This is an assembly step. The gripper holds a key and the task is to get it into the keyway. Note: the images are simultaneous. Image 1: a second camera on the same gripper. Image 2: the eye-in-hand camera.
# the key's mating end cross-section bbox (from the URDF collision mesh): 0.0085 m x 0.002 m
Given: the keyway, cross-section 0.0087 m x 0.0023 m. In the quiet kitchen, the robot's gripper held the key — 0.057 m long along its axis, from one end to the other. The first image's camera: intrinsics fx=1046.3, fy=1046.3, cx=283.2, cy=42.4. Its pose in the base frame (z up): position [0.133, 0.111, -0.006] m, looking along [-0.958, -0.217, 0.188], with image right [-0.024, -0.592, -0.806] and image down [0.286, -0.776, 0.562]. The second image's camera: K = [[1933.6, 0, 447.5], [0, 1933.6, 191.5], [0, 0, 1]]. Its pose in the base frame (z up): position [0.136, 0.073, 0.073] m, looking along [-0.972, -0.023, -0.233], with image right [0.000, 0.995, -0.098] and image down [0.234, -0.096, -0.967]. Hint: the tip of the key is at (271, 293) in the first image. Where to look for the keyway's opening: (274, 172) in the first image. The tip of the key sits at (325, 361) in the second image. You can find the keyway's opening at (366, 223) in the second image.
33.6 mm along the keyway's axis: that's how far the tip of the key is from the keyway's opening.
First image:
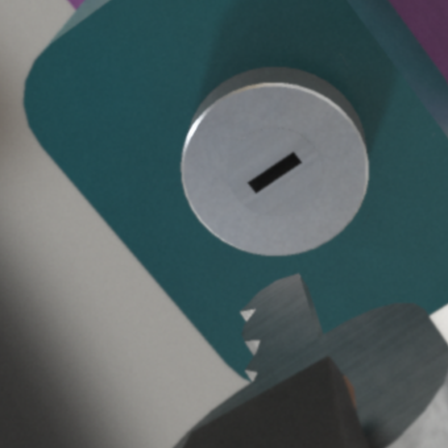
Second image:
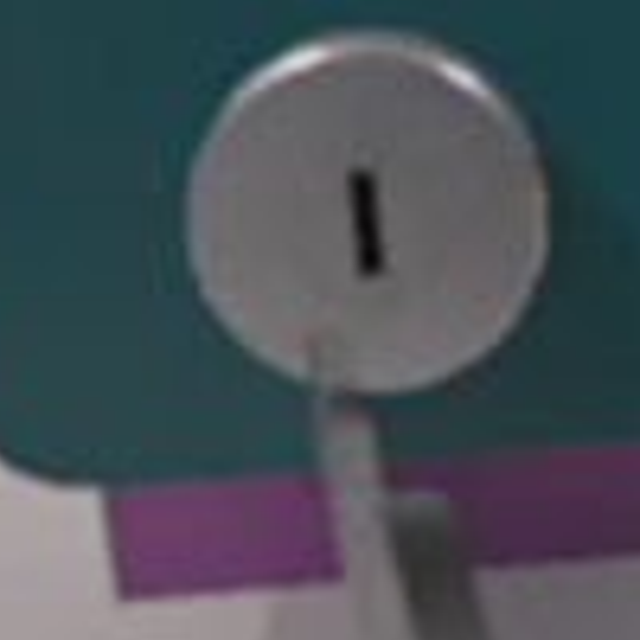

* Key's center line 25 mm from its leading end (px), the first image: (285, 363)
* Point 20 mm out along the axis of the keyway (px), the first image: (269, 233)
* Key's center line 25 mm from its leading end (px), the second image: (384, 609)
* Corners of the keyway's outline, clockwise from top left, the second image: (346, 171), (374, 169), (386, 275), (358, 277)
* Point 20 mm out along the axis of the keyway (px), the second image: (354, 296)
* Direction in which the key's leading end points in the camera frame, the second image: [-0.18, -0.42, 0.89]
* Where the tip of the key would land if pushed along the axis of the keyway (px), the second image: (351, 225)
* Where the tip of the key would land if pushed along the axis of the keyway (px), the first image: (279, 178)

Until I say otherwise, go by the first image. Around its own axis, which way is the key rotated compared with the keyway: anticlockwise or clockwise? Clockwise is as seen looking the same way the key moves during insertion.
Clockwise

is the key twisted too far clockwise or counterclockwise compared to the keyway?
clockwise

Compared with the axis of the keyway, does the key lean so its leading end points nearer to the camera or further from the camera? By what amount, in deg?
Further, 15°

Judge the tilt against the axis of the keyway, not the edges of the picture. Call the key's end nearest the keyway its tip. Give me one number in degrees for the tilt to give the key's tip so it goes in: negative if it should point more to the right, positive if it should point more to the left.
-4°

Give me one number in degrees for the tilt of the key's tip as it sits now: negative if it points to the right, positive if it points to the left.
+4°
